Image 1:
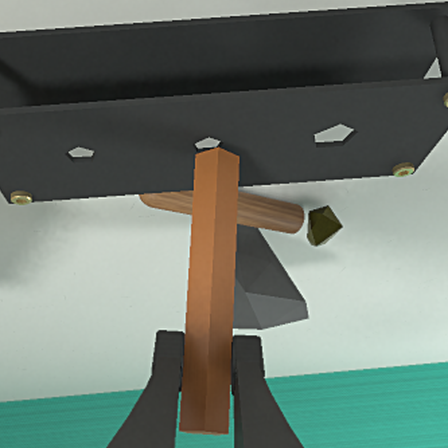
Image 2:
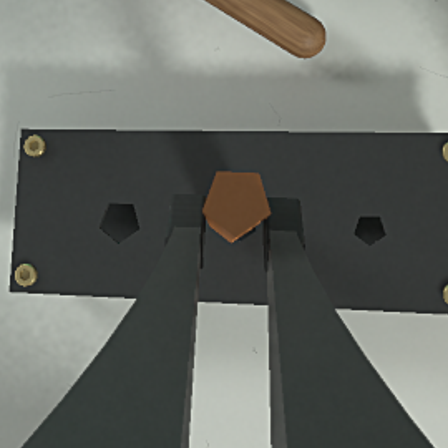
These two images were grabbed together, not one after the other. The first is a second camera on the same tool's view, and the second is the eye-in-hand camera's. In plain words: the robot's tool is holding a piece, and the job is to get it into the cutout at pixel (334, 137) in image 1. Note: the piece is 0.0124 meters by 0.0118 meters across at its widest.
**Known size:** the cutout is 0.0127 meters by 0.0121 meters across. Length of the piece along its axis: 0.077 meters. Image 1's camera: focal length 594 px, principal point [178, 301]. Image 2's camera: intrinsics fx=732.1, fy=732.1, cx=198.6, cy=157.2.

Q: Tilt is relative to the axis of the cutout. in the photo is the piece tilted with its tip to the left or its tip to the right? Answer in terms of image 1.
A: right

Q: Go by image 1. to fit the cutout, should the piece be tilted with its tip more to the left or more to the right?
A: left

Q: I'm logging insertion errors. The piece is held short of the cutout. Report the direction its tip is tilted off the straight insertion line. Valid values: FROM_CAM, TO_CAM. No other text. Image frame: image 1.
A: FROM_CAM

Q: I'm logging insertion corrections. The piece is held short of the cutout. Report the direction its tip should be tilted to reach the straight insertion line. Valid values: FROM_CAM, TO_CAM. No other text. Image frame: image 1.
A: TO_CAM

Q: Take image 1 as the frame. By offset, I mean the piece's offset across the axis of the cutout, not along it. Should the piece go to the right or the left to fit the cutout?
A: It should go to the right.

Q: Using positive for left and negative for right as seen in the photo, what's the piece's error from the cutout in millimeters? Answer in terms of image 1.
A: +33.6 mm
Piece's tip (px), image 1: [217, 159]
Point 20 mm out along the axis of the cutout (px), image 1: [345, 200]
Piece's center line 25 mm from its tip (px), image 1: [213, 239]
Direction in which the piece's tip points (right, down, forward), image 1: [0.06, -0.96, 0.27]
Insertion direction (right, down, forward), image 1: [-0.08, -0.96, 0.27]
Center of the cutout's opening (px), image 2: [119, 221]
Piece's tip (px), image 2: [231, 219]
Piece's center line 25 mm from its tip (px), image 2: [232, 215]
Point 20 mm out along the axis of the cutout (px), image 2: [99, 217]
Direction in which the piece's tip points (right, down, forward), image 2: [0.03, 0.13, 0.99]
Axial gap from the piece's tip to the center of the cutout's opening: 3.6 mm
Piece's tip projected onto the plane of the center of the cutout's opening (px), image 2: [233, 220]
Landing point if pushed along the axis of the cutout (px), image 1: [215, 148]
